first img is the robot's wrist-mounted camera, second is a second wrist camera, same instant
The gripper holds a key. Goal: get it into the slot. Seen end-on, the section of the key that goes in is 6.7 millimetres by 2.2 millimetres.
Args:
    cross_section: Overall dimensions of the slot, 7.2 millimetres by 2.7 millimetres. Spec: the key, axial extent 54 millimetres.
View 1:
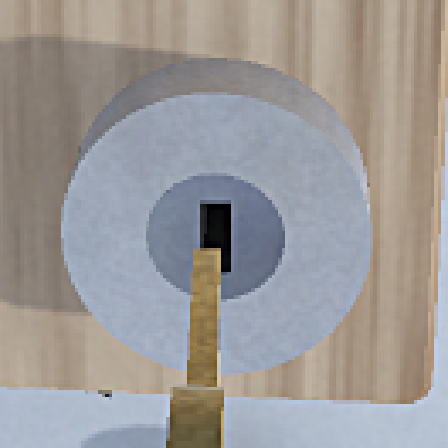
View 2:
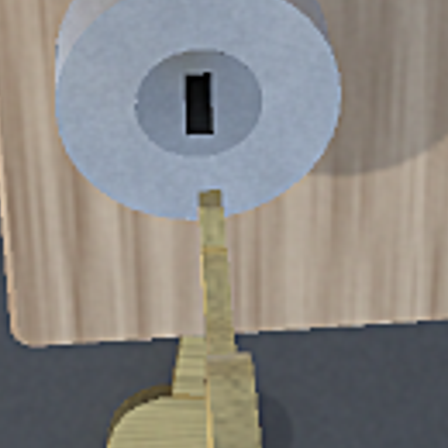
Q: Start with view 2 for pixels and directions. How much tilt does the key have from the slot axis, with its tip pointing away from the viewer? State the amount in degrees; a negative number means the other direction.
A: +1
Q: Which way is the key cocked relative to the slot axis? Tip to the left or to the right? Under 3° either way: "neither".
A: neither
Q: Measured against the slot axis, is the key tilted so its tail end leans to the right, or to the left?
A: left
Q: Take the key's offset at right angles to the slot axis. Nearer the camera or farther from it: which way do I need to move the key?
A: Nearer the camera.
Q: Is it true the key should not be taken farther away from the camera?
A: Yes
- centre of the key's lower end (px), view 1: [207, 267]
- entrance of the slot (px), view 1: [215, 237]
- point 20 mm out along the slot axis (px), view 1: [204, 351]
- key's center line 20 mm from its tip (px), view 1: [202, 401]
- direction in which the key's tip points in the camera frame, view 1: [0.06, -0.30, 0.95]
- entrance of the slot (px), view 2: [198, 104]
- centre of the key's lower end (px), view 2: [209, 199]
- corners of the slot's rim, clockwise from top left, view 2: [184, 73], [212, 72], [213, 133], [186, 135]
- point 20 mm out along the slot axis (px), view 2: [214, 227]
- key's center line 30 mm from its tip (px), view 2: [226, 422]
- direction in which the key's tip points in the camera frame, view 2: [-0.06, -0.46, 0.89]
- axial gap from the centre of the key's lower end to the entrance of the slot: 11.7 mm
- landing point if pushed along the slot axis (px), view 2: [201, 129]
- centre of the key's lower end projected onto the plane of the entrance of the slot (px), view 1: [213, 207]
